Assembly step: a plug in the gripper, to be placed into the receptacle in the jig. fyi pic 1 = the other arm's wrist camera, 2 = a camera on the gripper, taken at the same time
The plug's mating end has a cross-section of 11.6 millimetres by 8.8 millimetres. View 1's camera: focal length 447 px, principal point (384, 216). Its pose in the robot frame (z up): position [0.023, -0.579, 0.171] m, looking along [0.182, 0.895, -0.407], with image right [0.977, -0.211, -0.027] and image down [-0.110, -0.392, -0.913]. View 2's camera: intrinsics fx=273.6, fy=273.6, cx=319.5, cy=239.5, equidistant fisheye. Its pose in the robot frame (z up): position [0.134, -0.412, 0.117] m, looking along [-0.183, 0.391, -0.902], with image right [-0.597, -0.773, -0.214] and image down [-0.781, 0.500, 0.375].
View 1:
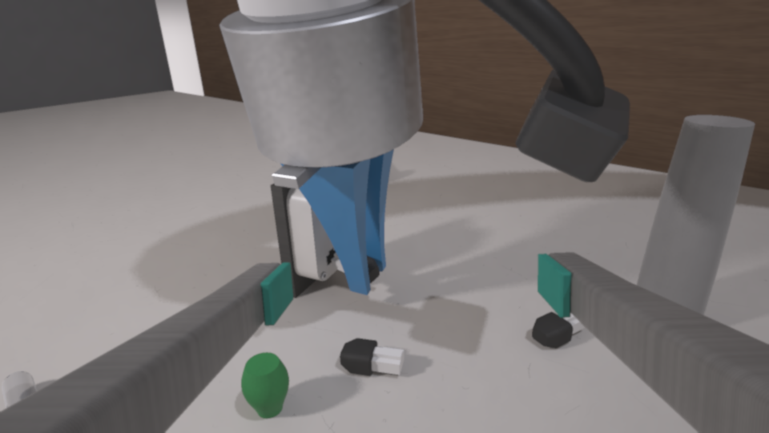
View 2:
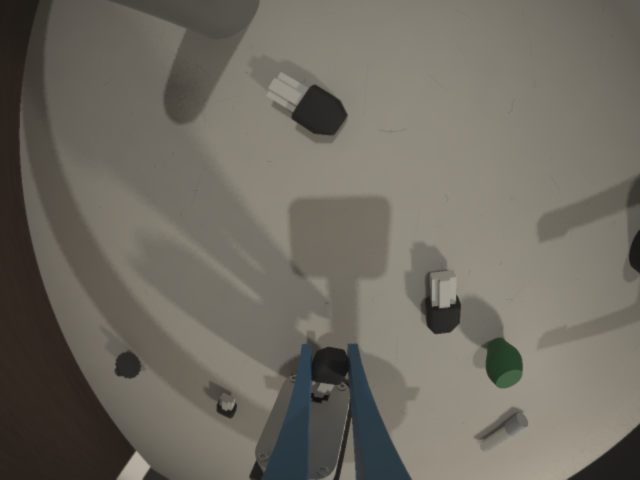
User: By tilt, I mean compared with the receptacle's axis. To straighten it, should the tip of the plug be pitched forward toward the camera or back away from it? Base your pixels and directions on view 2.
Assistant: The tip should be pitched forward toward the camera.

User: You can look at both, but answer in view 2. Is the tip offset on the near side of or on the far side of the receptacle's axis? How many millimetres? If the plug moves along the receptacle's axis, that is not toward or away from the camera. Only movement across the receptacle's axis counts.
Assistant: 0.0 mm

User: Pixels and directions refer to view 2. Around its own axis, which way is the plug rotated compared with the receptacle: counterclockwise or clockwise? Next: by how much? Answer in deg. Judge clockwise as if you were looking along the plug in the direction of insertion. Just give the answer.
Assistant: Counterclockwise, 12 degrees

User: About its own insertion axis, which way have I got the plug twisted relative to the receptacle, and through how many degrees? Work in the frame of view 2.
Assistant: Counterclockwise, through 12 degrees.

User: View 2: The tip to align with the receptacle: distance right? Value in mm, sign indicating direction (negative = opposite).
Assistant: 0.0
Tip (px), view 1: (338, 258)
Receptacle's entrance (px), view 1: (331, 257)
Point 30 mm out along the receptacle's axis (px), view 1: (371, 265)
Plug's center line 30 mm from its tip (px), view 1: (371, 273)
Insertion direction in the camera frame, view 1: [-0.90, -0.15, 0.40]
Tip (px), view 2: (318, 389)
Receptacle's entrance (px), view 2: (318, 394)
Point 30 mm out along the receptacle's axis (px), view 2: (318, 360)
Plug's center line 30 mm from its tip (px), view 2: (334, 356)
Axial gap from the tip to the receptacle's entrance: 4.9 mm
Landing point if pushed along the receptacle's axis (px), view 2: (318, 394)
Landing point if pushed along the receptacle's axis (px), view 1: (331, 257)
